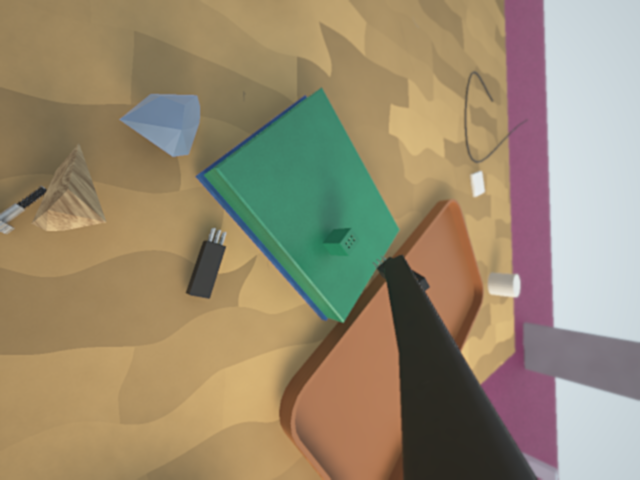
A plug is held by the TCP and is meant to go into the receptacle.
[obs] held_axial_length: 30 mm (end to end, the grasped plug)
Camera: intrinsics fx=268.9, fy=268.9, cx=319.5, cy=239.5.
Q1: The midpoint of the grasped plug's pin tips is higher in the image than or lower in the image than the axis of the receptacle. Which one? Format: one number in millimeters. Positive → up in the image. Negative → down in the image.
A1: -9
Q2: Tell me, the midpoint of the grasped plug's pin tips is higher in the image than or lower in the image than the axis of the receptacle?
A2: Lower
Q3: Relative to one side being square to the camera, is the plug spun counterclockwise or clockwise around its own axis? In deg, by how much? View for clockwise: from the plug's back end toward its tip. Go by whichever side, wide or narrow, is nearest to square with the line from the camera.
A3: Can't tell exactly from this view: probably between 26° clockwise and 4° counterclockwise. I'd look again from closer, or from another side.
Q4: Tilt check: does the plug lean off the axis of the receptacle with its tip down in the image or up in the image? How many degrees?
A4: Can't tell exactly from this view: somewhere between 23° up and 5° down. I'd look again from closer, or from another side.
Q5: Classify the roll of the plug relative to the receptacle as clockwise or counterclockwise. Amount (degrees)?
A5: Can't tell exactly from this view: somewhere between 6° clockwise and 23° counterclockwise. A closer look or another angle would help.
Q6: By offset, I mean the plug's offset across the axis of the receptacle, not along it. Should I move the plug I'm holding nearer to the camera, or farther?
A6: I should move it nearer.
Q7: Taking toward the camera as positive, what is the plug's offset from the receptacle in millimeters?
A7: -10 mm
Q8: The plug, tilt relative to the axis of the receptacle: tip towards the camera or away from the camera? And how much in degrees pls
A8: Unclear from this view: probably between 4° away and 31° away. A closer look or another angle would help.
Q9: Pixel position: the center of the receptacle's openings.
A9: [350, 241]
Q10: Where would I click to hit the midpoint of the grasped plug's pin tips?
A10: [378, 261]
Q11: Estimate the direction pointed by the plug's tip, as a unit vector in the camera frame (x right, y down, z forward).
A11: [-0.37, -0.30, 0.88]
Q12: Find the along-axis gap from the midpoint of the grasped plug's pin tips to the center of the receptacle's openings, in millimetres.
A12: 9
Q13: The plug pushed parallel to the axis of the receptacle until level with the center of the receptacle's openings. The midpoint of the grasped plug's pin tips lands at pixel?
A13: [363, 260]
